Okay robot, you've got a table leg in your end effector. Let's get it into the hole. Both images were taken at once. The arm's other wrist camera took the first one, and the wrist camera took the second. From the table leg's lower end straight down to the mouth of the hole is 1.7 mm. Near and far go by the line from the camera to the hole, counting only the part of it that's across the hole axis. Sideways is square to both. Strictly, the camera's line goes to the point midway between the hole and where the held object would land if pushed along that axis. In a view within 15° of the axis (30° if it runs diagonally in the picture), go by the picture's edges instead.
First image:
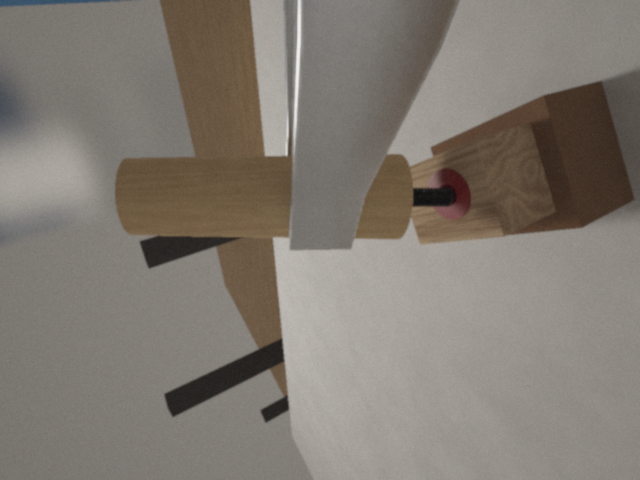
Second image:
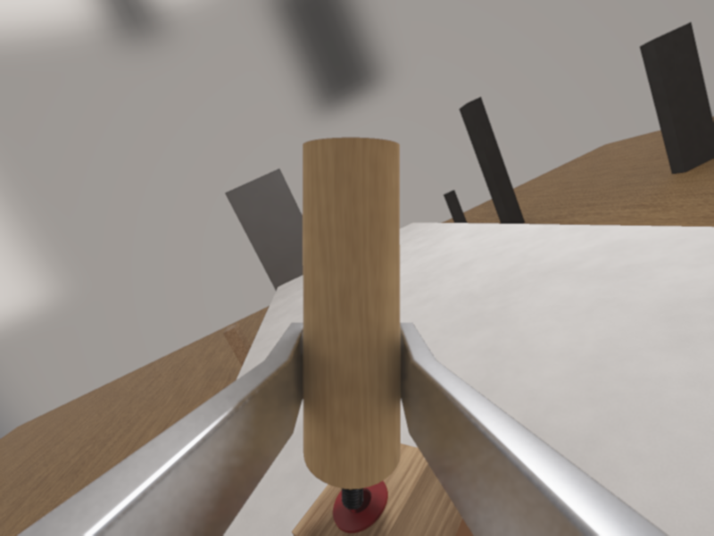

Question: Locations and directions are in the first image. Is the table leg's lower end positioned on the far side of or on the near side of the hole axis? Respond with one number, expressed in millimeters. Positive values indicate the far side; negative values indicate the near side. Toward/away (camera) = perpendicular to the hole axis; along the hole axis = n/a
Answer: -1.9

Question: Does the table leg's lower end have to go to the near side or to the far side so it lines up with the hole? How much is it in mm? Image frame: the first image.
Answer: 1.9 mm to the far side

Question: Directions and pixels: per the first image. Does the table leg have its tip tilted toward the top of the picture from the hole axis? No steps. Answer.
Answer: No

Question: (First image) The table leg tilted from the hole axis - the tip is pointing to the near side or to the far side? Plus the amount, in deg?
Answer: 15 deg to the near side
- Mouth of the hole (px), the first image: x=447, y=194
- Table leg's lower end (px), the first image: x=448, y=197
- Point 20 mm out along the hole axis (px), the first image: x=410, y=208
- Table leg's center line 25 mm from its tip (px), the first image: x=389, y=197
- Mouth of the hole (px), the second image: x=359, y=500
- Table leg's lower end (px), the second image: x=352, y=500
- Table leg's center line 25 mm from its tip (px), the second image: x=352, y=440
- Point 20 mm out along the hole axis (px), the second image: x=336, y=457
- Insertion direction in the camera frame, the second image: [0.41, 0.89, 0.19]
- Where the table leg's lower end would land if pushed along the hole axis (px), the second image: x=354, y=504
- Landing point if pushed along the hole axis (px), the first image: x=451, y=196
